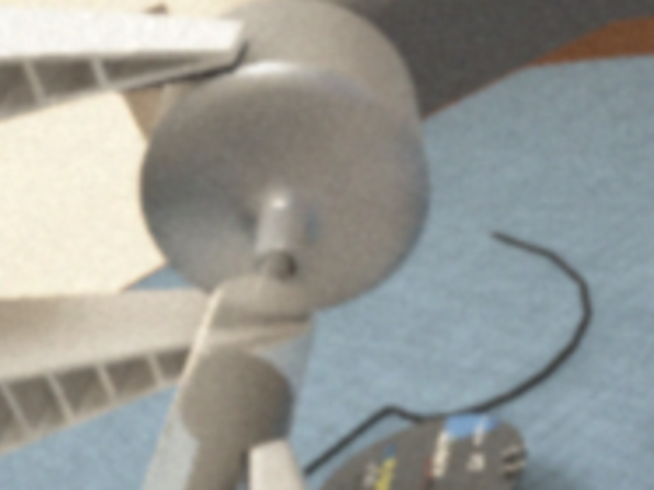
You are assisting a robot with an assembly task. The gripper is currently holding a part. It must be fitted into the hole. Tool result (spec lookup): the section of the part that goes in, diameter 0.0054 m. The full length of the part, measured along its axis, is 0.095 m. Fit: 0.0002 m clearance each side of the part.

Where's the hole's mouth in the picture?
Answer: (280, 267)
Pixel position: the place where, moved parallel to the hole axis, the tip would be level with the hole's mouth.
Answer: (279, 262)
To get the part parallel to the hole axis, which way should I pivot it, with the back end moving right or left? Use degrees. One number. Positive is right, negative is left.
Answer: 8
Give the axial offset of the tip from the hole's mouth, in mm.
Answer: 0
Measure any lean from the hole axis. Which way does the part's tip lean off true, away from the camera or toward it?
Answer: Toward
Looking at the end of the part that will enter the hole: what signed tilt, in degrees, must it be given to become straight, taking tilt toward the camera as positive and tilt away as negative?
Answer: -3°
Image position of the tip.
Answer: (279, 263)
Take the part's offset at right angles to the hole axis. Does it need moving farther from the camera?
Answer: Yes.
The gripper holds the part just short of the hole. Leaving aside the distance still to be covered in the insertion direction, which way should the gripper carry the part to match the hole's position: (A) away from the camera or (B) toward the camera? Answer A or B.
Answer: A
